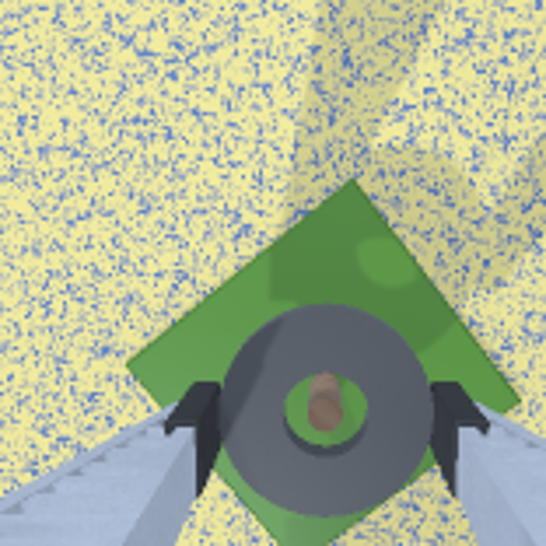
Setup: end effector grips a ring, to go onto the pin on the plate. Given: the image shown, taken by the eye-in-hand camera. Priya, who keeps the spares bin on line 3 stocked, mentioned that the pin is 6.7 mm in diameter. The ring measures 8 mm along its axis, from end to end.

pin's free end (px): (325, 415)
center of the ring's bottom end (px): (325, 405)
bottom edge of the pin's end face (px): (325, 432)
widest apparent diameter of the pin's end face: 35 px
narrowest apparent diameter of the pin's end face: 34 px
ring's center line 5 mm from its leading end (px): (325, 412)
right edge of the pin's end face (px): (342, 415)
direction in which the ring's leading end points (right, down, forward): [0.00, -0.24, 0.97]
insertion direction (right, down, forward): [0.00, -0.23, 0.97]
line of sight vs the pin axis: 14°
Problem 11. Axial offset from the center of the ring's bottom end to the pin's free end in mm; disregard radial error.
Can't tell exactly when looking along the axis: about 1 to 18 mm. A side view would settle it.
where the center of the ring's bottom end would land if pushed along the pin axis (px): (325, 397)
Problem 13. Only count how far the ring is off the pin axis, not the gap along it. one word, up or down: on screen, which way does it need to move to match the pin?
down
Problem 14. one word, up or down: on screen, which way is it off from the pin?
up
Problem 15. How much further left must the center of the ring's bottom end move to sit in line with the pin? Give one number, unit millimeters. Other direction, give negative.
0.1
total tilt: 0°
